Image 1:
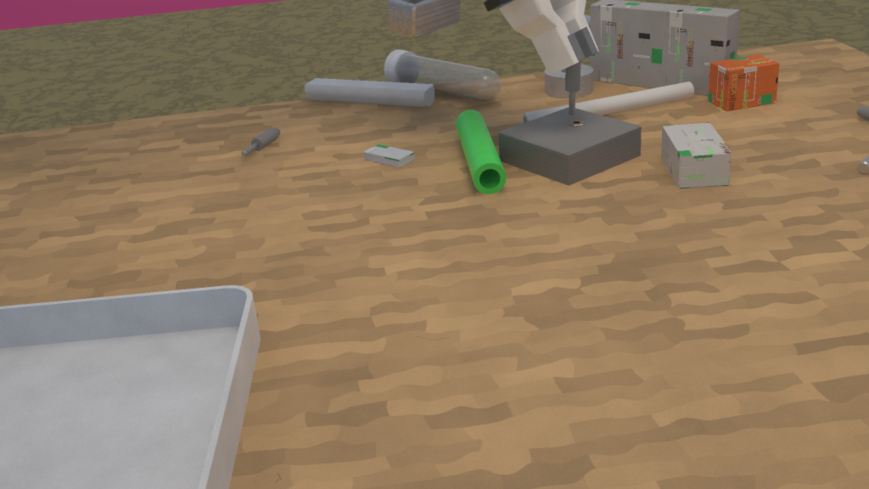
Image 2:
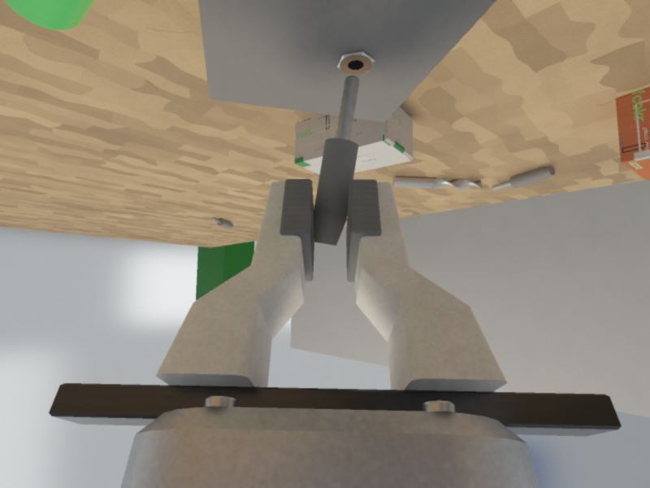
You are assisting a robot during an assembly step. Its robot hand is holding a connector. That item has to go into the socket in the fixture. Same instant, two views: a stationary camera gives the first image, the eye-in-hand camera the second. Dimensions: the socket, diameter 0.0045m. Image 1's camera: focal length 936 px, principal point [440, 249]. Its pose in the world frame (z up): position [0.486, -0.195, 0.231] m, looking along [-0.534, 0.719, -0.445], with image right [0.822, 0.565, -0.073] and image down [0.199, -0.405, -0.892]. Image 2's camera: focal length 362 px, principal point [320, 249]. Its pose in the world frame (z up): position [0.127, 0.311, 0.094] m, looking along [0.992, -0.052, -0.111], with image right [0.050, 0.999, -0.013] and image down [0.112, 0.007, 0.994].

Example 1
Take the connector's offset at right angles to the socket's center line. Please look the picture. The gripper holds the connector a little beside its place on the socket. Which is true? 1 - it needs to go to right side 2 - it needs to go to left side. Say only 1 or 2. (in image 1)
1
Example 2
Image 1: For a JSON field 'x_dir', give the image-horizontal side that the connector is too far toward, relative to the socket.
left
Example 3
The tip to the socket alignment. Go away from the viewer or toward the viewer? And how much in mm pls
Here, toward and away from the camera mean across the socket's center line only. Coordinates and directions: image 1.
0 mm
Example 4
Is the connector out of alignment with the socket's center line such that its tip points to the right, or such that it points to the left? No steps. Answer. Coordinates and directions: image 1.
left
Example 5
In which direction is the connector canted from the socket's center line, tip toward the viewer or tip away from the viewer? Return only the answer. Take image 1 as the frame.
away
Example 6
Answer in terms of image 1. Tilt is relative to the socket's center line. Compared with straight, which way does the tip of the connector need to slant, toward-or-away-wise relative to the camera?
Toward the camera
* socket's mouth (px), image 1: [576, 122]
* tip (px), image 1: [571, 114]
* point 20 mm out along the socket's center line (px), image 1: [576, 92]
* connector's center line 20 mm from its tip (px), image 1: [572, 86]
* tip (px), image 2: [352, 77]
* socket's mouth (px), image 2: [355, 65]
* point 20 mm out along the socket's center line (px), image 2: [355, 133]
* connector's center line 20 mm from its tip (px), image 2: [340, 150]
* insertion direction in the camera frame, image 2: [0.01, -0.99, 0.11]
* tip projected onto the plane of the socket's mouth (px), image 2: [352, 58]
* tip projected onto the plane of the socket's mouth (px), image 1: [571, 122]
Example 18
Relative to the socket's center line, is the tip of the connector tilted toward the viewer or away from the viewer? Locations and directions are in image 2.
toward
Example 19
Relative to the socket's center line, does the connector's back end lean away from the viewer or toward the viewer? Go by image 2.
away
